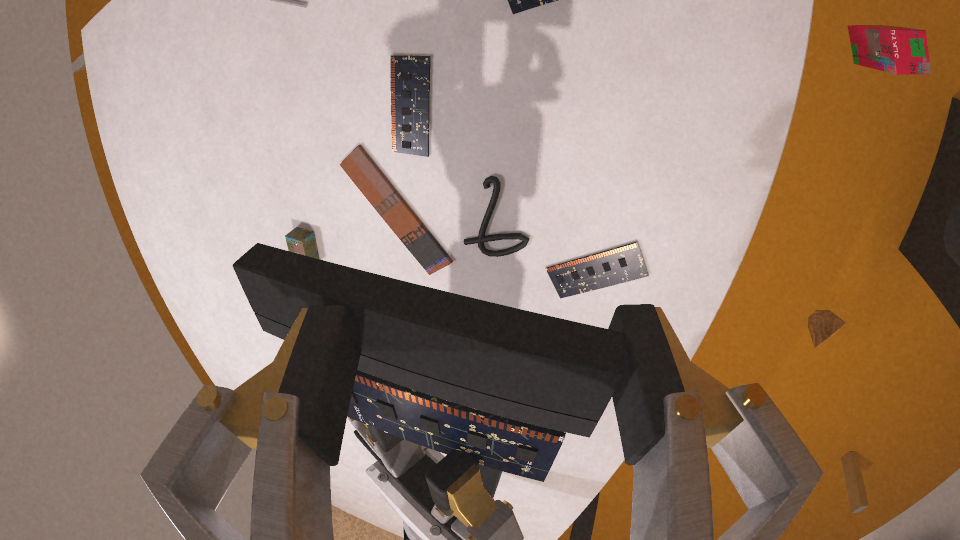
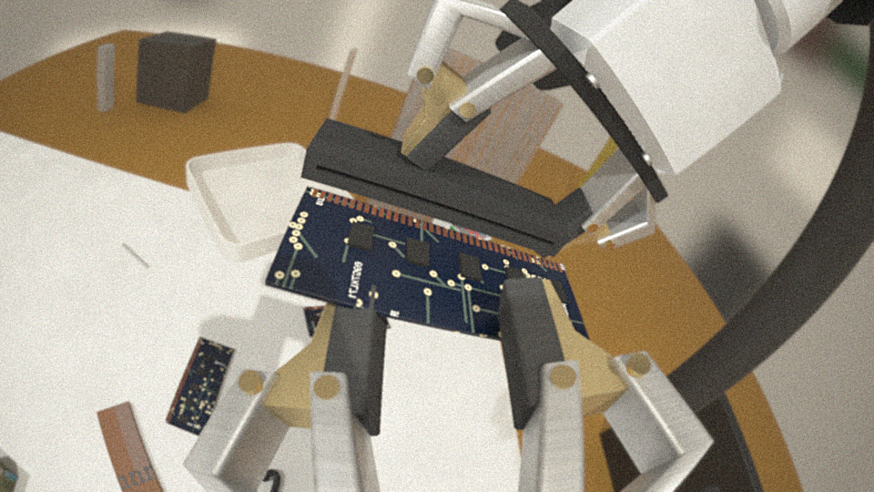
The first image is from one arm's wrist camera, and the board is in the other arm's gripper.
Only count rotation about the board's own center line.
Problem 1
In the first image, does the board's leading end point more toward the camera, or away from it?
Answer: Toward

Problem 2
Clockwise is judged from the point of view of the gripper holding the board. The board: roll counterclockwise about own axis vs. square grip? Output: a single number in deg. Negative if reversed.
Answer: -25

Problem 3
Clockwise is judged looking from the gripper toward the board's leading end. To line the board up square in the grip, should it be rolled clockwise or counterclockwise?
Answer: Counterclockwise

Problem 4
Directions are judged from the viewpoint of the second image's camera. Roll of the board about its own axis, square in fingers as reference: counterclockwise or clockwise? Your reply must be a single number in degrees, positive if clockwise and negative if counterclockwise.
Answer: 25

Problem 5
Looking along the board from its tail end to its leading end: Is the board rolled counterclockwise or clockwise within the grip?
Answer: Clockwise
